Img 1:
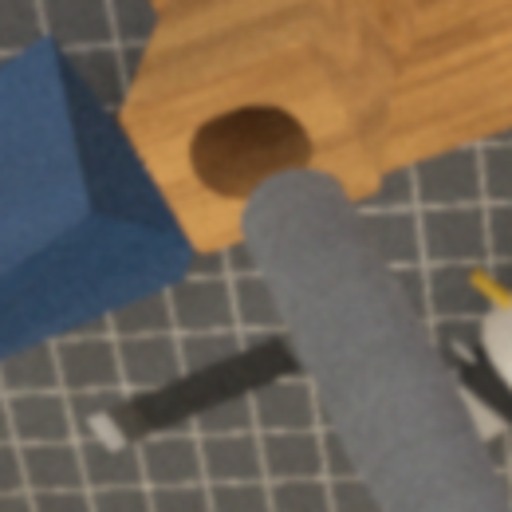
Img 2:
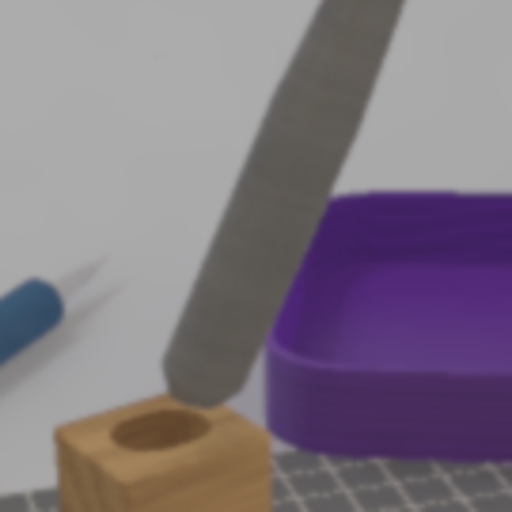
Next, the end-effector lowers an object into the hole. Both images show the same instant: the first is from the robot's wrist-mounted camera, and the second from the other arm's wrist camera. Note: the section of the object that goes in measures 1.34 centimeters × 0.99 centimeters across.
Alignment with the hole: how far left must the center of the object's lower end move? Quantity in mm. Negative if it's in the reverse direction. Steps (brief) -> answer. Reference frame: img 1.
Leading end at (283, 192), hole at (250, 152)
Gap along the axis ≈ 5.9 mm
Pushed straight in, it lands at (288, 168)
Its miss has a component of 41.2 px right
Scale that way ≈ 8.09 px/mm
Offset = 41.2 / 8.09 = 5.1 mm
So: 5.1
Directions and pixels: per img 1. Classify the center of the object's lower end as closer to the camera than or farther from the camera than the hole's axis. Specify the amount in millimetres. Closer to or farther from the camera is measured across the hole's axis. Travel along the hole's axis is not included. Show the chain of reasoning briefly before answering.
Img 1: leading end at (283, 192), hole at (250, 152)
Img 2: leading end at (192, 397), hole at (160, 430)
Let g be the gap along the axis, d the offset away from img 1's camera, and s the offset to the right in img 1
s ≈ 5.1 mm
In img 1 it looks 3.7 mm out along the axis: 0.5 g + 0.86 d - 0.02 s = 3.7
In img 2 it looks 4.5 mm out along the axis: 0.9 g - 0.44 d - 0.06 s = 4.5
Solving: g = 5.8 mm, d = 1.0 mm
So: 1.0 mm farther
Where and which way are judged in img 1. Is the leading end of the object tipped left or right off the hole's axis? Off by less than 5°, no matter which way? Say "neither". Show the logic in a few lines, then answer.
Leading end at (283, 192)
50 mm back along its center line: (423, 460)
If it were straight, that would be at (224, 449)
The difference has a component of 197.8 px right
At about 10.01 px/mm, that's 197.8 / 10.01 = 19.8 mm
Its rear end leans asin(19.8 / 50) = 23° that way, so its leading end points left
So: Left
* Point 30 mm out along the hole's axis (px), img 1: (214, 285)
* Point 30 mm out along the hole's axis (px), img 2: (151, 240)
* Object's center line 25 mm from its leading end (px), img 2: (257, 249)
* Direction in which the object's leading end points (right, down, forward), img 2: [-0.34, 0.80, 0.50]
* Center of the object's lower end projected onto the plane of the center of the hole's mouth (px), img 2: (193, 433)
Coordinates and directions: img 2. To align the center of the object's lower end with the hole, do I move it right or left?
Left
